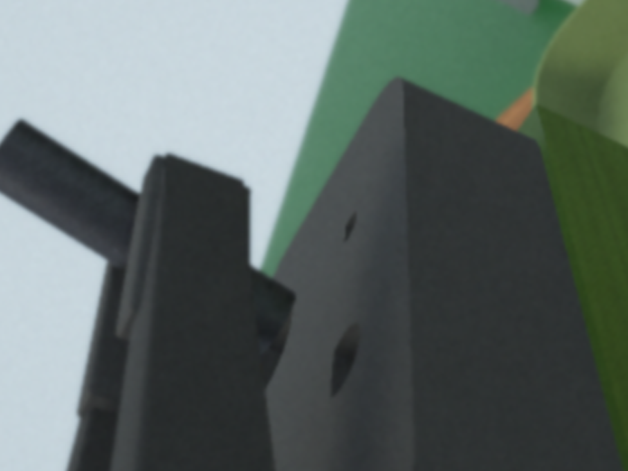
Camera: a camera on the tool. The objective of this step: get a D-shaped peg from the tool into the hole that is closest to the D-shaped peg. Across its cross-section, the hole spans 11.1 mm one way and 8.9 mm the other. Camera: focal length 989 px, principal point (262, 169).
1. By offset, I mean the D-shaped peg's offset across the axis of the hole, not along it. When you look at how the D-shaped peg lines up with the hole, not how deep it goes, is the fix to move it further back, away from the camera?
No
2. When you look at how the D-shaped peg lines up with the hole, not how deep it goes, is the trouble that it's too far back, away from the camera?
Yes
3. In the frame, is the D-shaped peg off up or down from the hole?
up
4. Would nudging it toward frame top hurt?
Yes
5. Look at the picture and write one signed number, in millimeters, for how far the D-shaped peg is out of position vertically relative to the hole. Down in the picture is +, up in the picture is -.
-1.1 mm
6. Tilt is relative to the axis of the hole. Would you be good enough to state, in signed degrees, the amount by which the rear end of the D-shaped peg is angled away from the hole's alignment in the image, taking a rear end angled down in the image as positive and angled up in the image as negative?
-9°
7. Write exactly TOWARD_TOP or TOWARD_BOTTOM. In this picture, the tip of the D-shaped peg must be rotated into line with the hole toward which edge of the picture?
TOWARD_TOP
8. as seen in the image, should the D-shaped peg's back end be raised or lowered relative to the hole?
it should be lowered.
